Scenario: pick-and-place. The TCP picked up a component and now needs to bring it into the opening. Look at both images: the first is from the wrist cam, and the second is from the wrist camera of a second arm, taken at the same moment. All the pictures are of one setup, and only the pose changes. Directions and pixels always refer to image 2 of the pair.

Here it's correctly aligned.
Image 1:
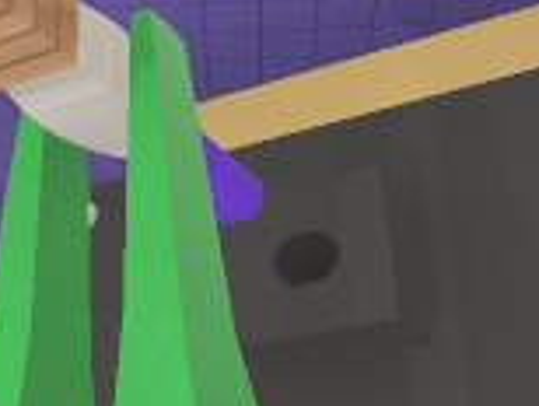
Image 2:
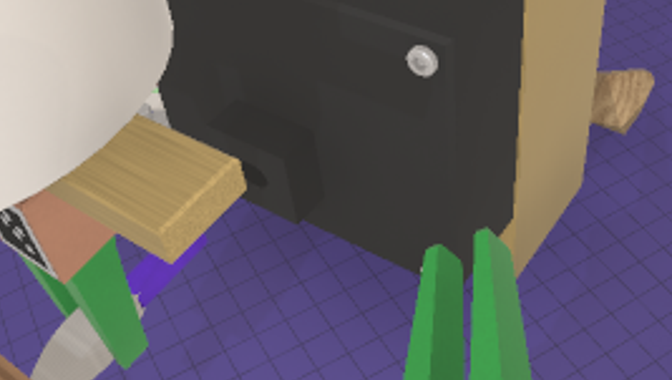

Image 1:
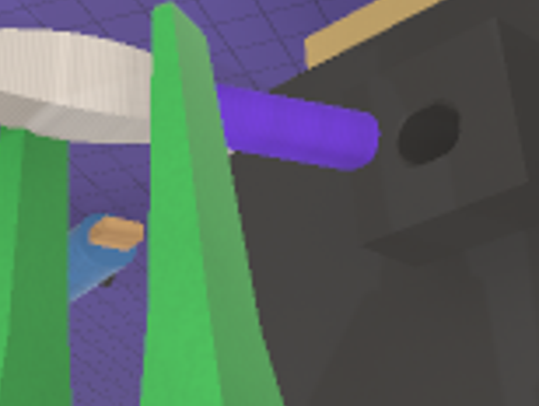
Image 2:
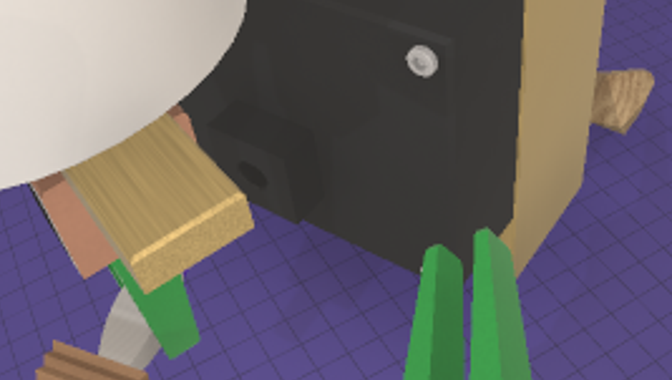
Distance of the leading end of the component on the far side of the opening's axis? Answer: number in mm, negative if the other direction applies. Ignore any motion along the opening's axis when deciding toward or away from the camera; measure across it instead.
-4
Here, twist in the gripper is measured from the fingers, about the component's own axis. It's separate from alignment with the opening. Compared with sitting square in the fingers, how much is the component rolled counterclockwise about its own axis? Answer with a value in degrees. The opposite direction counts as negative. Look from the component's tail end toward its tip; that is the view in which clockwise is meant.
-9
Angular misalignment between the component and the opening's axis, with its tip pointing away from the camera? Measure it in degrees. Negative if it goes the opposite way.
13
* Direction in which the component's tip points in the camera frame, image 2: [0.23, -0.75, 0.63]
